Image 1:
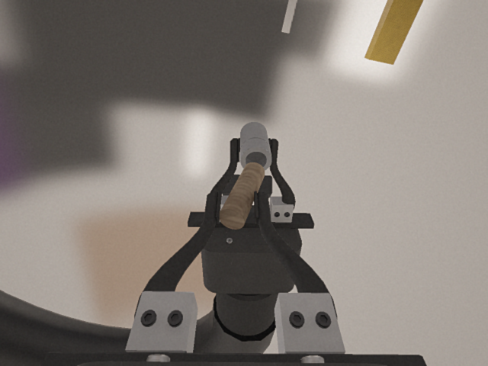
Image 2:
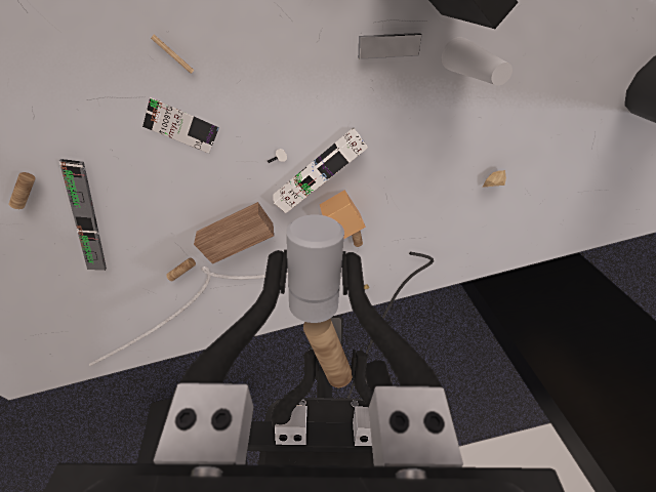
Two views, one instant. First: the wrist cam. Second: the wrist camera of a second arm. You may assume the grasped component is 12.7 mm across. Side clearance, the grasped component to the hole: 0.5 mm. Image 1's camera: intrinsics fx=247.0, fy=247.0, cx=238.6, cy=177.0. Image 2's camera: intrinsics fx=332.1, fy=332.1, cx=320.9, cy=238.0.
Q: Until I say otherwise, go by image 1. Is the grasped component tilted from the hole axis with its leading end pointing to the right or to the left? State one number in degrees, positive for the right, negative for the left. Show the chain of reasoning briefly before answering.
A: Leading end at (254, 171)
30 mm back along its center line: (238, 204)
If it were straight, that would be at (257, 207)
The difference has a component of 18.8 px to the left
At about 2.04 px/mm, that's 18.8 / 2.04 = 9.2 mm
Its rear end leans asin(9.2 / 30) = 18° that way, so its leading end points to the right
Answer: 18

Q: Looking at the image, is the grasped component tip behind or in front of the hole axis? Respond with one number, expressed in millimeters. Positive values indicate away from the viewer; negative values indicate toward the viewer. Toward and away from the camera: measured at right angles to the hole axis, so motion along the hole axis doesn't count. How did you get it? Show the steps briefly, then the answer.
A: Leading end at (254, 171), hole at (256, 160)
Gap along the axis ≈ 13.5 mm
Pushed straight in, it lands at (253, 158)
Its miss has a component of 2.1 px toward the viewer
Scale that way ≈ 1.33 px/mm
Offset = 2.1 / 1.33 = 1.6 mm
Answer: -1.6

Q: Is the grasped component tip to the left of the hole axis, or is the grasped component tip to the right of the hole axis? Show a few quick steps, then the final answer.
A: Leading end at (254, 171), hole at (256, 160)
Gap along the axis ≈ 13.5 mm
Pushed straight in, it lands at (253, 158)
Its miss has a component of 2.4 px to the left
Scale that way ≈ 1.59 px/mm
Offset = 2.4 / 1.59 = 1.5 mm
Answer: Left

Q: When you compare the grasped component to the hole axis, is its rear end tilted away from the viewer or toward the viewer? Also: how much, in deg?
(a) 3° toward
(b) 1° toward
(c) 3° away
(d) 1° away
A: a
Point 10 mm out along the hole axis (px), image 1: (256, 170)
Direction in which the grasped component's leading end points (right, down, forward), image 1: [0.31, -0.56, 0.76]
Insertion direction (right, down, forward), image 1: [0.00, -0.60, 0.80]
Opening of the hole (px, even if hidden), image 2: (313, 304)
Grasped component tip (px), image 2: (317, 324)
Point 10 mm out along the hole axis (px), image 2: (313, 321)
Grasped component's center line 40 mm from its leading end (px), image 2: (339, 375)
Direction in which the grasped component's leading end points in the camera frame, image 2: [-0.28, -0.79, -0.55]
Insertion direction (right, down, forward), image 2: [0.03, -0.82, -0.57]
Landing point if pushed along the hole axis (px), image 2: (317, 301)
